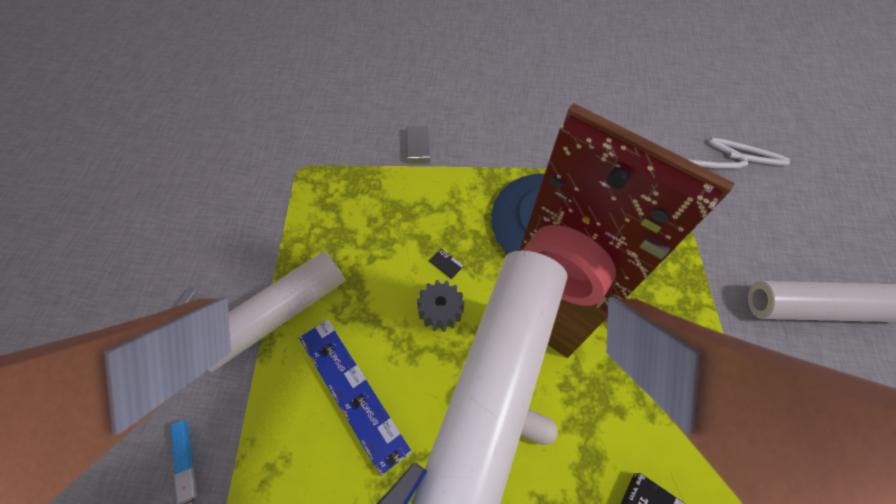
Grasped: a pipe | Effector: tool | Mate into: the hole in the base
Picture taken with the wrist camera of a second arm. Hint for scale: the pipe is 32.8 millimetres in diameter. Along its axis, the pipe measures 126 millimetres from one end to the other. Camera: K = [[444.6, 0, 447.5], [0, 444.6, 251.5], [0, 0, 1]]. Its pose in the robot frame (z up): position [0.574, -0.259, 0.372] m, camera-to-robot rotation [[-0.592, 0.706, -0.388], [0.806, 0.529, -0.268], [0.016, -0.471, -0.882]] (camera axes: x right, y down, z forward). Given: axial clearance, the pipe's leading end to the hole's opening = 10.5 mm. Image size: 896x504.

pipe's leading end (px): [535, 269]
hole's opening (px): [560, 275]
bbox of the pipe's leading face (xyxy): [504, 250, 567, 286]
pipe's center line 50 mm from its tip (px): [504, 359]
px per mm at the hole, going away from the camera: 0.9
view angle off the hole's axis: 61.0°
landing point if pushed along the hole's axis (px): [545, 254]
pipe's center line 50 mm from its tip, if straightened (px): [479, 346]

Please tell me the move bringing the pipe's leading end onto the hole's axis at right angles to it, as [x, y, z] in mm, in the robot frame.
[0.0, 11.9, -10.2]

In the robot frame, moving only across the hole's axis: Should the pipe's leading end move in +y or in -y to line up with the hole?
+y

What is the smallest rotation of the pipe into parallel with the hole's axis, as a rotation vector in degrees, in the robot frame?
[0, 0, -15]

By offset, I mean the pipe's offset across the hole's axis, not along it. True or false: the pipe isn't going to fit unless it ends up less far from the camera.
False

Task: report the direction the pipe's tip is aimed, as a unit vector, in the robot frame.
[-0.97, -0.25, 0.00]

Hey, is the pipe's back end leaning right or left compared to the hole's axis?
right
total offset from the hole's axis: 15.7 mm
